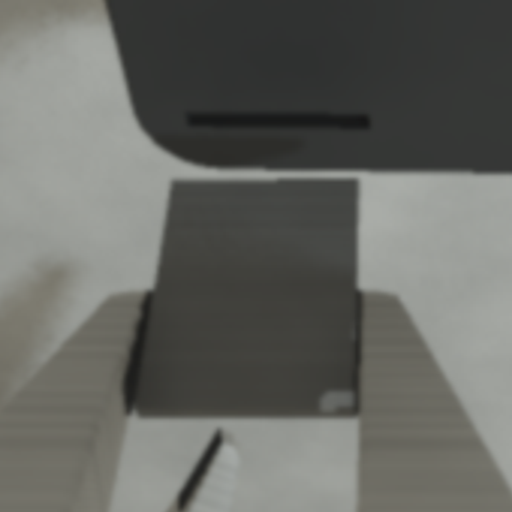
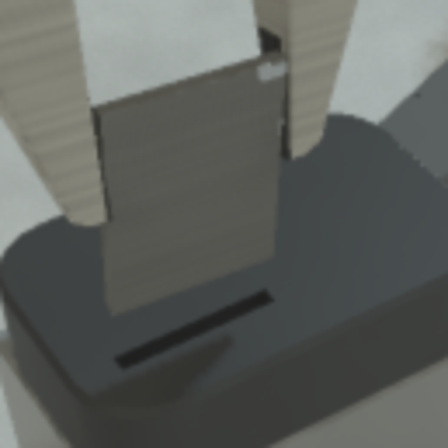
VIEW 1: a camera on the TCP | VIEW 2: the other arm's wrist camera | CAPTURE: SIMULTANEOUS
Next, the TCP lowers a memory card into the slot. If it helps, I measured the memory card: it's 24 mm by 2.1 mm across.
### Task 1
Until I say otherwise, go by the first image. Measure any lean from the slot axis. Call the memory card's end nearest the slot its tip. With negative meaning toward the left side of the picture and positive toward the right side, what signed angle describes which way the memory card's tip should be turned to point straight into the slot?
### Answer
+3°

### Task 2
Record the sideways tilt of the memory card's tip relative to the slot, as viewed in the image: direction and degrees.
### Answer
Left, 3°

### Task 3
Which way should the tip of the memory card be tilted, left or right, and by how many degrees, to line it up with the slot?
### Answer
Right, 3 degrees

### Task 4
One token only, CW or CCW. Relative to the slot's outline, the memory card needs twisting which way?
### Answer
CCW

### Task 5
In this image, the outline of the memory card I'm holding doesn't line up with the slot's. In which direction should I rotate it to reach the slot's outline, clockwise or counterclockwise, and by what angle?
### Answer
Counterclockwise, 2°.

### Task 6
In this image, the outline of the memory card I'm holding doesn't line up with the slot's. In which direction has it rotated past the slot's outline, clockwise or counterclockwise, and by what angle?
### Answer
Clockwise, 2°.

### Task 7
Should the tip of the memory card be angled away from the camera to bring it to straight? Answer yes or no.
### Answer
yes

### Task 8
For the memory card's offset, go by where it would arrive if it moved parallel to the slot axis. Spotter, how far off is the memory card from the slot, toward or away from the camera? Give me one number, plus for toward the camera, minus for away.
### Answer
-1.1 mm

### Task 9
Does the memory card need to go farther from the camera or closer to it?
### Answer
Closer to the camera, by 1.1 mm.
